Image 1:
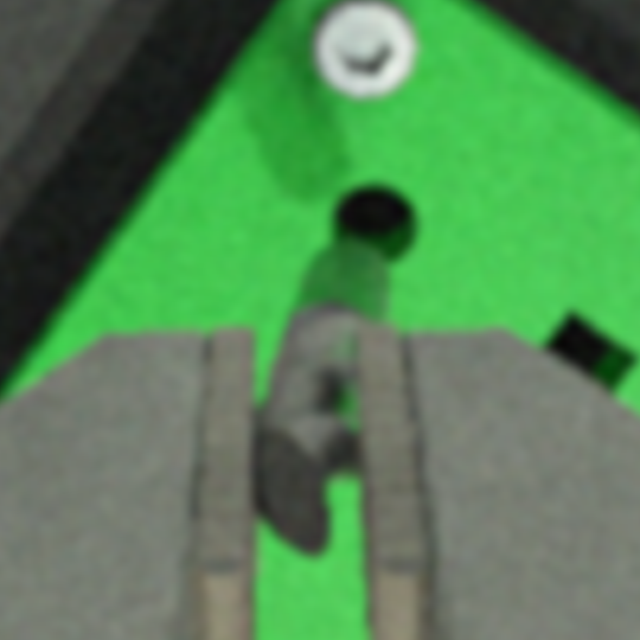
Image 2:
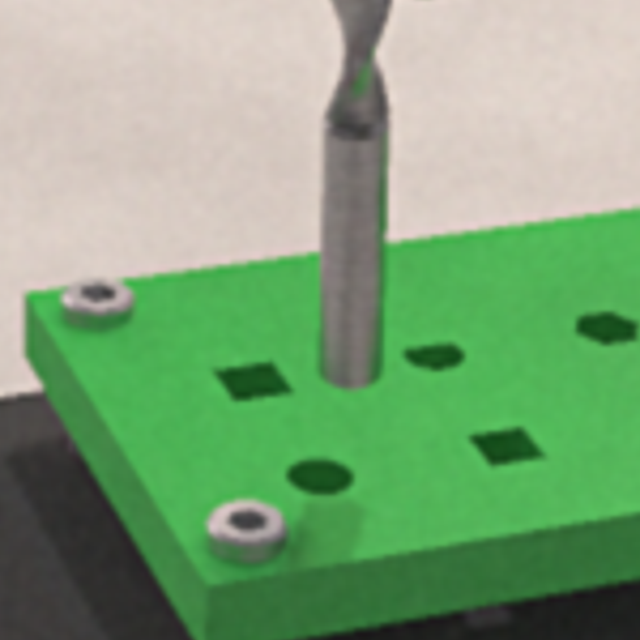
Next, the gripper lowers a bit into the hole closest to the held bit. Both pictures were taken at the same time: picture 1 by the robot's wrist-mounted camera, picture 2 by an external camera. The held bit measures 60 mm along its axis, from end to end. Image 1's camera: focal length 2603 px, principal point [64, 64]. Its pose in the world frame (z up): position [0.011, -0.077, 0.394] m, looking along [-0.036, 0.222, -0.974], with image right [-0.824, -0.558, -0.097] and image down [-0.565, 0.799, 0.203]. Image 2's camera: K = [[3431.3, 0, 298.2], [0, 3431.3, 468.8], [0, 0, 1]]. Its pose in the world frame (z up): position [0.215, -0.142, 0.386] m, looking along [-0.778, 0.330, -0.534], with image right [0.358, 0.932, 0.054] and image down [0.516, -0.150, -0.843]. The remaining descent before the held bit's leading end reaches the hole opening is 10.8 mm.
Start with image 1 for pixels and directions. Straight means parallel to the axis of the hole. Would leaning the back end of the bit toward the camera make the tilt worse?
Yes
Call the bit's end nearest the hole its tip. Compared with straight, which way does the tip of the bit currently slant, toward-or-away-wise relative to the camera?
Away from the camera
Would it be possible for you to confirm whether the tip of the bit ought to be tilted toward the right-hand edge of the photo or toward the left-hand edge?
It ought to be tilted toward the left-hand edge.
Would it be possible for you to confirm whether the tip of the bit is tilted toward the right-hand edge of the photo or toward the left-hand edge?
It is tilted toward the right-hand edge.
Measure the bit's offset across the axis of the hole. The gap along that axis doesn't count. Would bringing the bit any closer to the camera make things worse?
No
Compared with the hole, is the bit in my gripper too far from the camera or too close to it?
It's too far from the camera.
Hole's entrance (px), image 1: [373, 225]
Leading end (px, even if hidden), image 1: [347, 283]
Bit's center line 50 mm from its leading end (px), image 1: [308, 445]
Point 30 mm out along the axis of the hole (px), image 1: [384, 368]
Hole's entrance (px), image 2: [320, 476]
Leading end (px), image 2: [350, 374]
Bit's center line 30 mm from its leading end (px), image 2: [357, 83]
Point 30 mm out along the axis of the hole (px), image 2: [340, 172]
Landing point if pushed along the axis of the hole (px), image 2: [342, 479]
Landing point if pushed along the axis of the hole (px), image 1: [346, 237]
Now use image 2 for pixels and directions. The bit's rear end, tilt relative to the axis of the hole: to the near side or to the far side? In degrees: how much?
Near side, 8°
